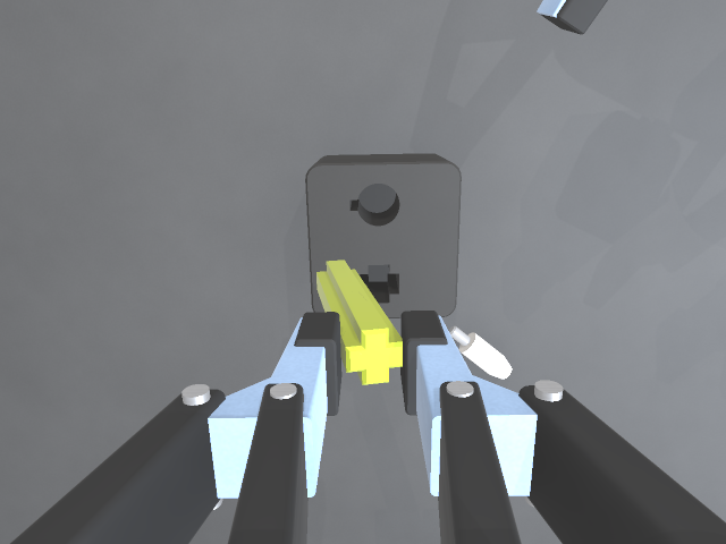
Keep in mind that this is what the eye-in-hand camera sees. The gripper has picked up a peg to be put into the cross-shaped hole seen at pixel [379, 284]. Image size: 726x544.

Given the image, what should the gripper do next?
Tilt the peg's rear end 11° to the left and 2° further from the camera, pivoting on its tip. Shift the peg 16.7 mm to the right and 7.0 mm further from the camera. Then push it straight in.
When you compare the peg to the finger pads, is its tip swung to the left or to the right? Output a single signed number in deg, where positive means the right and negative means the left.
-12
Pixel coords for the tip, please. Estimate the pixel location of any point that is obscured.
[335, 278]
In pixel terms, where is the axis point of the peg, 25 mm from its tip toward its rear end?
[346, 300]
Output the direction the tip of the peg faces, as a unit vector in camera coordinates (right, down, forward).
[-0.19, -0.26, 0.95]
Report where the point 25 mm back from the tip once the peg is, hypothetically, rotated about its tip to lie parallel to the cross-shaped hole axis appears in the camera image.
[331, 302]
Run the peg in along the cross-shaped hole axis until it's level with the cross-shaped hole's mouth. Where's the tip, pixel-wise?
[338, 265]
